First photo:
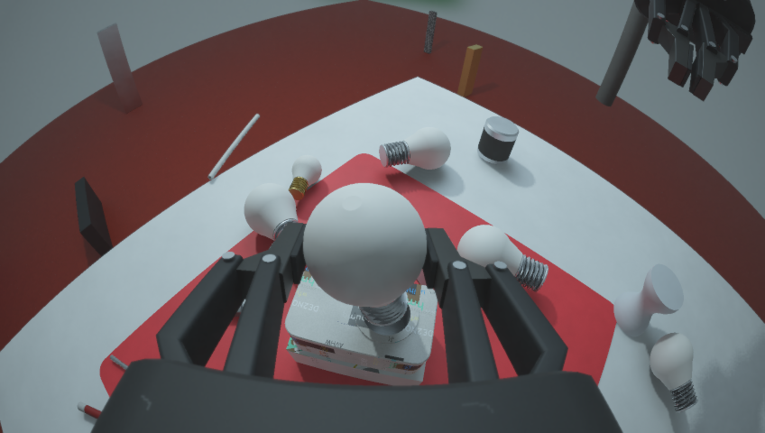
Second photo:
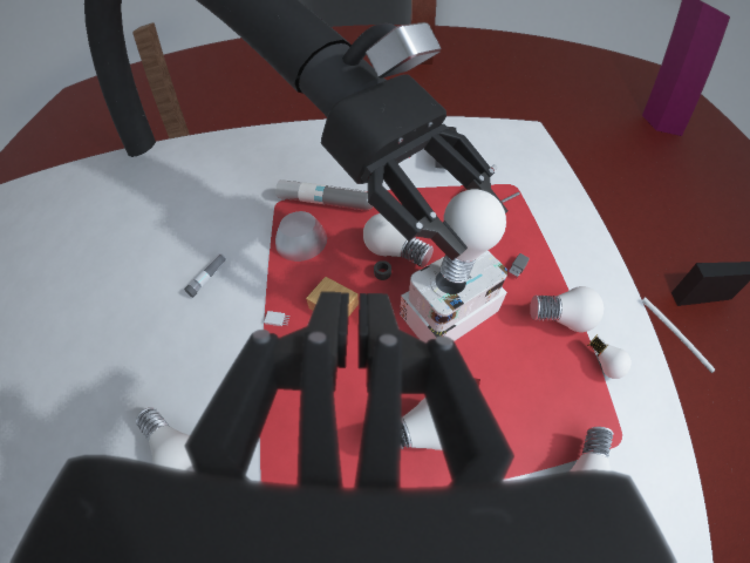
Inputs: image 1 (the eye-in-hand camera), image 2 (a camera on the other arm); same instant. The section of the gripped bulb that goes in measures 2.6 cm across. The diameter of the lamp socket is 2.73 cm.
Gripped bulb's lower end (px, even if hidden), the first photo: (384,305)
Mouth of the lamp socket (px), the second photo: (450,281)
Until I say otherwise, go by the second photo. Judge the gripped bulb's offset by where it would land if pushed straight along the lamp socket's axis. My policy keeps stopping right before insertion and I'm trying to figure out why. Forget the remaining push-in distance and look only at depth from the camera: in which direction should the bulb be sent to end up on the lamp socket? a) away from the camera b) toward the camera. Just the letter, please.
b
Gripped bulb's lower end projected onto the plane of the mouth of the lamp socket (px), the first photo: (382,312)
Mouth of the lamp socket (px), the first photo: (386,312)
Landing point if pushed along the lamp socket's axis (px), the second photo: (452,280)
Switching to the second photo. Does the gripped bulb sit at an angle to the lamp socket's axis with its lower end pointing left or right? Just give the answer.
Left
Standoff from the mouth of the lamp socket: 10.5 mm
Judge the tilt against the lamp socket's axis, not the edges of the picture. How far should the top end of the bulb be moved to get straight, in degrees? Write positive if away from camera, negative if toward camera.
-10°
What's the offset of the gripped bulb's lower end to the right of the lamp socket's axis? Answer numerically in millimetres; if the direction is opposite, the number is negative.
+1.0
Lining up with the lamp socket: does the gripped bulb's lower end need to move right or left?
Left
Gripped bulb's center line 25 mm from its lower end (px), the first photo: (376,283)
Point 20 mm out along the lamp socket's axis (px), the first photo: (389,298)
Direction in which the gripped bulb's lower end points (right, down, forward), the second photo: [-0.14, 0.68, 0.71]
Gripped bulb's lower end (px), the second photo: (454,272)
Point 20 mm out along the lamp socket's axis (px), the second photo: (454,267)
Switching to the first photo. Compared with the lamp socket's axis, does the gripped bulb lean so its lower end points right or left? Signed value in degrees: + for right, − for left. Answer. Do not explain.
+12
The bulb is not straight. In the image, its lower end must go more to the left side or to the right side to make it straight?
left
